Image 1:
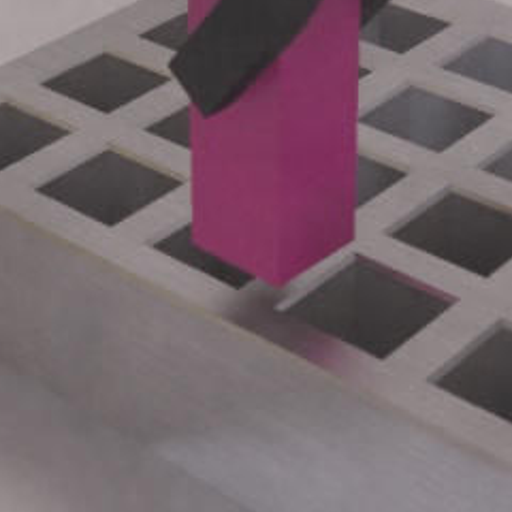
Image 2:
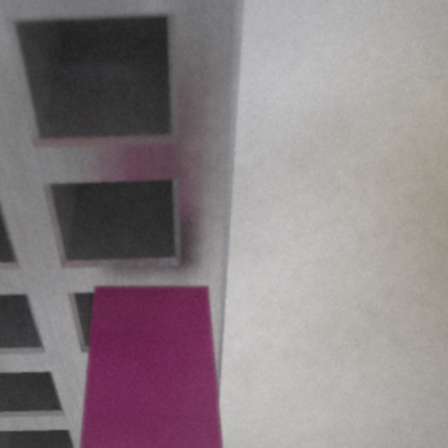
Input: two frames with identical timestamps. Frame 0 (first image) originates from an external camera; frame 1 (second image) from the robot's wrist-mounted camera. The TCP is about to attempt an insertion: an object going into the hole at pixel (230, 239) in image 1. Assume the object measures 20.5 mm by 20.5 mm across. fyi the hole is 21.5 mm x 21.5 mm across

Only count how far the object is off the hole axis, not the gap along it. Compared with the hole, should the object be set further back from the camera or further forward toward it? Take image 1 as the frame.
Further back

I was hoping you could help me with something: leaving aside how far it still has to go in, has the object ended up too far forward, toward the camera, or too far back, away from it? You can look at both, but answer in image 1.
forward

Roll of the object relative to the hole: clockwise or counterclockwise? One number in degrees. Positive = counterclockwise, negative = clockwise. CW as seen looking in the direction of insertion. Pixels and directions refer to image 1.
-2.6

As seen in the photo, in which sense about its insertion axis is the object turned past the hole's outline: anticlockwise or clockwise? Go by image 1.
clockwise

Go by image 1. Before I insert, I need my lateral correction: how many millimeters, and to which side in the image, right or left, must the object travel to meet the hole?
8 mm, left

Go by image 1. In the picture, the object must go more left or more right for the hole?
More left

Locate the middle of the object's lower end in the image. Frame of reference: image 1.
(273, 244)

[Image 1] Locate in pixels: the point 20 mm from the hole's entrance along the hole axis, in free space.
(229, 145)

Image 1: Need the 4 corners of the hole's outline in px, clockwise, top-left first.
(149, 242), (224, 196), (311, 235), (237, 285)

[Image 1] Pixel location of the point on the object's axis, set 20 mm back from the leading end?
(273, 146)

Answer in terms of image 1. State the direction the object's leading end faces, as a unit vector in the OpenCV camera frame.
[0.02, 0.93, 0.38]

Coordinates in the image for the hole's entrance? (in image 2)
(128, 323)

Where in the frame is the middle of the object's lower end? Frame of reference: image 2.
(151, 315)

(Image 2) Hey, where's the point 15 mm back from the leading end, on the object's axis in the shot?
(151, 393)

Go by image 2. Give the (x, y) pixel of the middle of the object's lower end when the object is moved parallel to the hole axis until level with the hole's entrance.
(151, 280)

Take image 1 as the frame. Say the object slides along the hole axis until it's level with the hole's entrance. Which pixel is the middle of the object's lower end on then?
(273, 282)
